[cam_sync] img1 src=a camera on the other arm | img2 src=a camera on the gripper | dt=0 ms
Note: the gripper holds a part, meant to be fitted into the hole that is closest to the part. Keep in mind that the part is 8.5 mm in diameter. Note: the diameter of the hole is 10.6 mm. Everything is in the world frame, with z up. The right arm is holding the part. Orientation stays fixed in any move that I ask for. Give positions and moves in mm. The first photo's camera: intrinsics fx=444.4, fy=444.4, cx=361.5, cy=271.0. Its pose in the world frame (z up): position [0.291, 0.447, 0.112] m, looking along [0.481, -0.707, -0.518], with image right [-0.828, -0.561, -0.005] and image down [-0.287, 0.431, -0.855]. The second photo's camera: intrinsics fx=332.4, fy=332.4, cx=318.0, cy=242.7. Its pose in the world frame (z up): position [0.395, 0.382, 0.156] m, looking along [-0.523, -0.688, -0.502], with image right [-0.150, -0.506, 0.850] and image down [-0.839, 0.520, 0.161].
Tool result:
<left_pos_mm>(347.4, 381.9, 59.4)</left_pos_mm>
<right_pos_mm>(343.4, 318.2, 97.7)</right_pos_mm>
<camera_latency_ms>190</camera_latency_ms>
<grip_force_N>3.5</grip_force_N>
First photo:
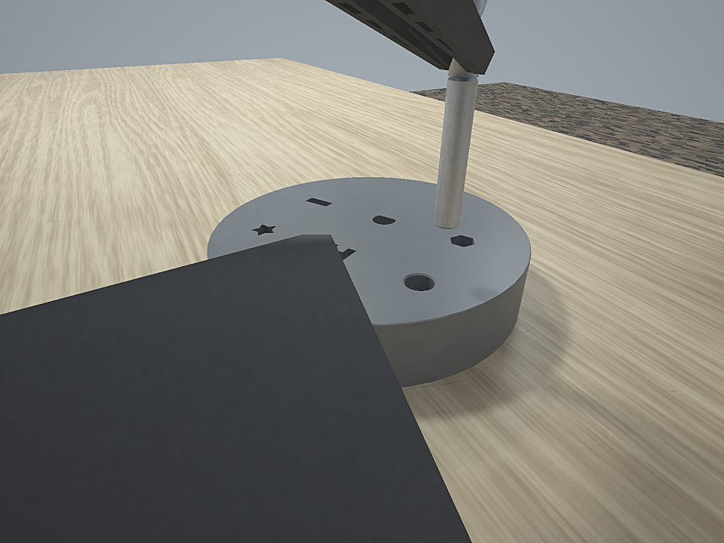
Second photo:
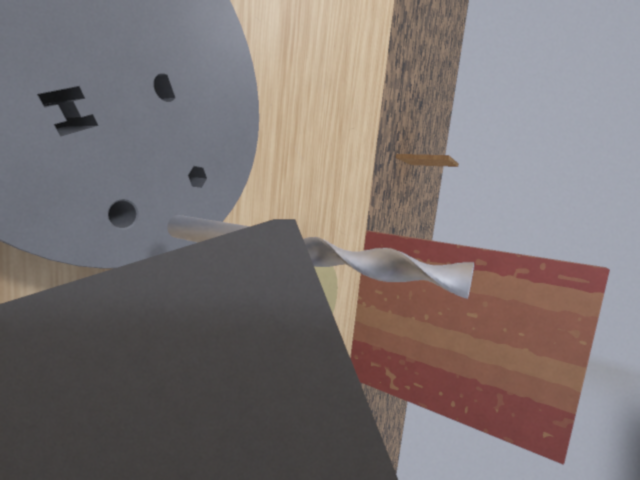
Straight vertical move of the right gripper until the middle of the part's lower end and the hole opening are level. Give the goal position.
(343.4, 318.2, 76.7)
